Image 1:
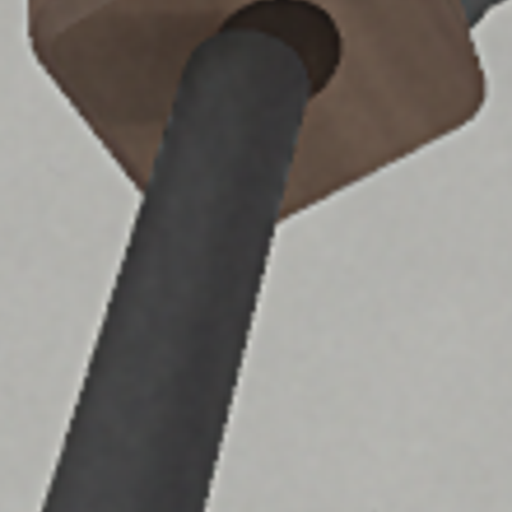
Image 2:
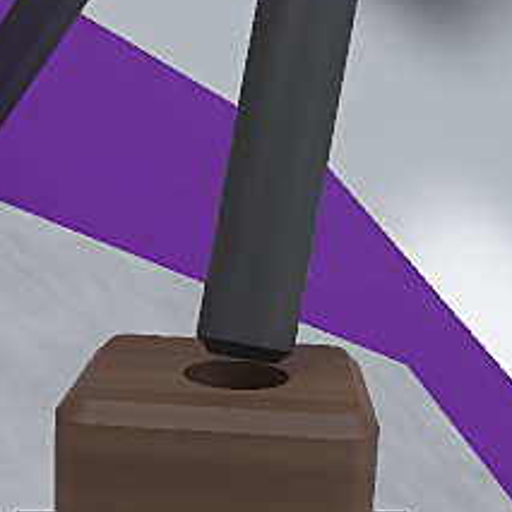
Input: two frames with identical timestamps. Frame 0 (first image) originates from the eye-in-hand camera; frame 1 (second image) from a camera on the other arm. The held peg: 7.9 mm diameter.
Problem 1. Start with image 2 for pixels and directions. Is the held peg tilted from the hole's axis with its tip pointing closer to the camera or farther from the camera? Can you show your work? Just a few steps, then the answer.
If it were straight, the held peg would be seen about 75° from end-on
It's seen about 89° from end-on
Its back end leans 89 - 75 = 14° farther from the camera, so its tip points closer to the camera
So: Closer
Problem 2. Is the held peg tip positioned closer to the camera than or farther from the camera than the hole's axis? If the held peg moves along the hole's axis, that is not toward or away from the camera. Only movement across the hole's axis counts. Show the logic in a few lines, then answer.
Image 2: tip at (242, 358), hole at (236, 374)
Image 1: tip at (248, 74), hole at (274, 55)
Let g be the gap along the axis, d the offset away from image 2's camera, and s the offset to the right in image 2
s ≈ 0.4 mm
In image 2 it looks 1.3 mm out along the axis: 0.96 g + 0.27 d = 1.3
In image 1 it looks -1.8 mm across the axis (right is positive): -0.94 d - 0.34 s = -1.8
Solving: g = 0.9 mm, d = 1.8 mm
So: Farther
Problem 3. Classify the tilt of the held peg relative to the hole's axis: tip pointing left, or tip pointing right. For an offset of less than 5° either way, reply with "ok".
Left
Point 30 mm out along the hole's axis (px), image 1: (339, 383)
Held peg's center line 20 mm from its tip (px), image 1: (189, 282)
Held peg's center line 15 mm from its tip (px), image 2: (275, 171)
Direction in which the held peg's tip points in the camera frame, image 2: [-0.18, 0.98, -0.02]
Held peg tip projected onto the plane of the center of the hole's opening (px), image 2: (241, 368)
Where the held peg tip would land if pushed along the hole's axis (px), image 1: (247, 66)
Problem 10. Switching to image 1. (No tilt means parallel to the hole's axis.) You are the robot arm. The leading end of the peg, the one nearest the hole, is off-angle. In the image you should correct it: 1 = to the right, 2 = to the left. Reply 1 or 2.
2
